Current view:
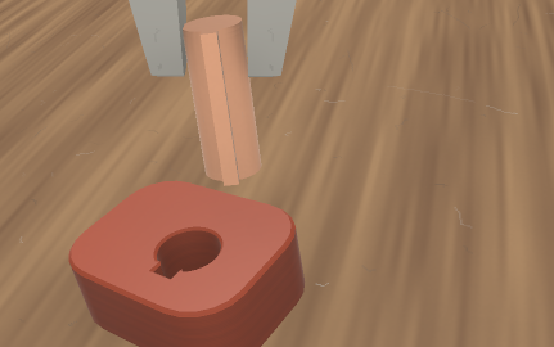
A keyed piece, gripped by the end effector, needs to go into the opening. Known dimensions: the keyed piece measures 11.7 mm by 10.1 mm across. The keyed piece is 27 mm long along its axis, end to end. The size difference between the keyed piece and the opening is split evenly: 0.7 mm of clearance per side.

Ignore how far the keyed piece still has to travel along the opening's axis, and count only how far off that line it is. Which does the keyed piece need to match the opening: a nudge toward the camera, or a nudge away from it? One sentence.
It needs a nudge toward the camera.
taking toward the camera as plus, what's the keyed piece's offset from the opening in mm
-8.1 mm
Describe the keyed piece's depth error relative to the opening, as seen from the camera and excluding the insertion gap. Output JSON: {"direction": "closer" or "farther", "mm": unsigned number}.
{"direction": "farther", "mm": 8.1}
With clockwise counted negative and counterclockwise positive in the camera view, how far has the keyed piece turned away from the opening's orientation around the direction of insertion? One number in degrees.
+34°
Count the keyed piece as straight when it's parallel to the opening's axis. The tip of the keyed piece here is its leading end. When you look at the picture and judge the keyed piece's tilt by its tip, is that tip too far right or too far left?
The tip is too far left.
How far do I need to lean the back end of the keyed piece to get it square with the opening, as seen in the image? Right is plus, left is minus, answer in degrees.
-3°
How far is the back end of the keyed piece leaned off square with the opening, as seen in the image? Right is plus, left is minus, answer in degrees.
3°
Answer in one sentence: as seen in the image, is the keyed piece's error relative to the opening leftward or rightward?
Its error is rightward.
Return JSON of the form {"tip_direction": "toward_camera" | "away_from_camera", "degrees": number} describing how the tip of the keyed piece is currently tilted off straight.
{"tip_direction": "toward_camera", "degrees": 6}
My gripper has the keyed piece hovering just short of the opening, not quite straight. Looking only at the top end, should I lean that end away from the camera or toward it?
Toward the camera.
